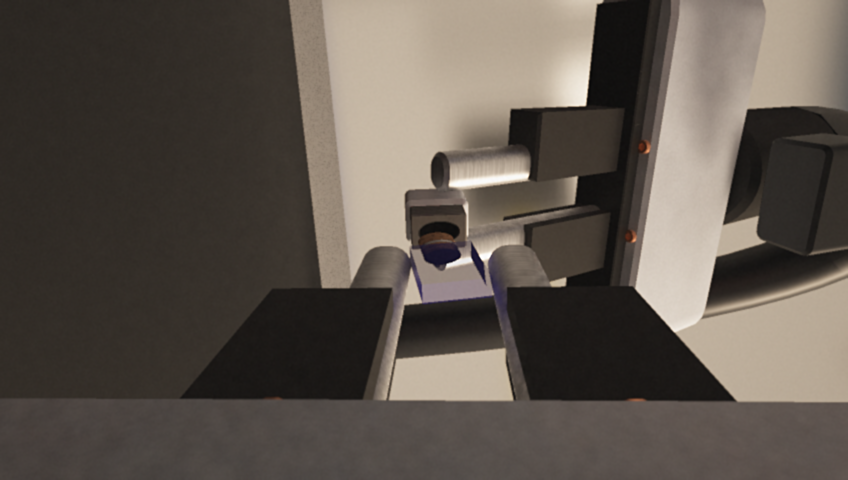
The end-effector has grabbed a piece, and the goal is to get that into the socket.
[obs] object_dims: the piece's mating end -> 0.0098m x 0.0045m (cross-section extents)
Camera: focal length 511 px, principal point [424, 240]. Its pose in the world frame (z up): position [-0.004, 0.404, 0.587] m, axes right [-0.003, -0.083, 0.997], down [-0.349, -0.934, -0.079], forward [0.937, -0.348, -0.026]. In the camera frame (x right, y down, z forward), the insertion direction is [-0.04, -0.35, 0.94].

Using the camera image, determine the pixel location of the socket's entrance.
[439, 232]
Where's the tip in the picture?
[435, 239]
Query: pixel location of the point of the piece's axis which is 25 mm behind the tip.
[454, 284]
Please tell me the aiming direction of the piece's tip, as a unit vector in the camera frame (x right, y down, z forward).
[-0.16, -0.41, 0.90]
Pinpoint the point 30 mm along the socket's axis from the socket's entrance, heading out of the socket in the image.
[448, 275]
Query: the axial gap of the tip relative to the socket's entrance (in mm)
4.9 mm
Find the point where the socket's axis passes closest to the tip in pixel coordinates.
[440, 237]
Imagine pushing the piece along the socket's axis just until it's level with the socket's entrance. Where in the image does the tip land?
[434, 233]
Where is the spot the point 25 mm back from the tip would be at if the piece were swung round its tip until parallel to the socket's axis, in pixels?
[442, 277]
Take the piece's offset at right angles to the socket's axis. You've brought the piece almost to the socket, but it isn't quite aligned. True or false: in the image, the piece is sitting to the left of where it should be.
True
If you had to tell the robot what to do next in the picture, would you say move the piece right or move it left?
I'd say move it right.
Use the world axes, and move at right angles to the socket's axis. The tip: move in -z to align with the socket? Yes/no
No
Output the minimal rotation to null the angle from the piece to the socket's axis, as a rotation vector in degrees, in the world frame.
[0, -6, -5]
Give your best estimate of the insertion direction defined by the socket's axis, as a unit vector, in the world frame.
[1.00, 0.00, -0.04]
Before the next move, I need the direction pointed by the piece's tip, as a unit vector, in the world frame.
[0.99, 0.08, -0.15]
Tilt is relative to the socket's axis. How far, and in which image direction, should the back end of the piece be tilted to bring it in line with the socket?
6° to the left
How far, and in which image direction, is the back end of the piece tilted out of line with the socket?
6° to the right
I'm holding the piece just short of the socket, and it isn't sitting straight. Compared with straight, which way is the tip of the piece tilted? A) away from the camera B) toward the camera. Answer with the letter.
B
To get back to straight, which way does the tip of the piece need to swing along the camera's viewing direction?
Away from the camera
